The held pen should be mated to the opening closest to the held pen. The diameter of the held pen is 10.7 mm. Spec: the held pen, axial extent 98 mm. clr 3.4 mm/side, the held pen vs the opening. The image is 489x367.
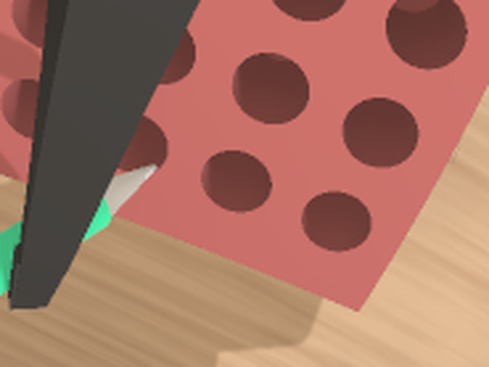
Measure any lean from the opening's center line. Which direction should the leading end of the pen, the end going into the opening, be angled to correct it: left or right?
left
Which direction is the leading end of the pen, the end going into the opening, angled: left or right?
right
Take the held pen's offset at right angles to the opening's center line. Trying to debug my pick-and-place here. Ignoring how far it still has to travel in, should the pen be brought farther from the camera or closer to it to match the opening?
Farther
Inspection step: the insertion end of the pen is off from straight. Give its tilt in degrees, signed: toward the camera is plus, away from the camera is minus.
15°
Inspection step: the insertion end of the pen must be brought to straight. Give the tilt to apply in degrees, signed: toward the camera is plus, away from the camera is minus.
-15°
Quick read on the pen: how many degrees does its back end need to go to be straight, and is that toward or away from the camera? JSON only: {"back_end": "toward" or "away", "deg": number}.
{"back_end": "toward", "deg": 15}
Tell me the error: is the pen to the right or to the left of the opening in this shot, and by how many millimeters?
To the right, 6.9 millimeters
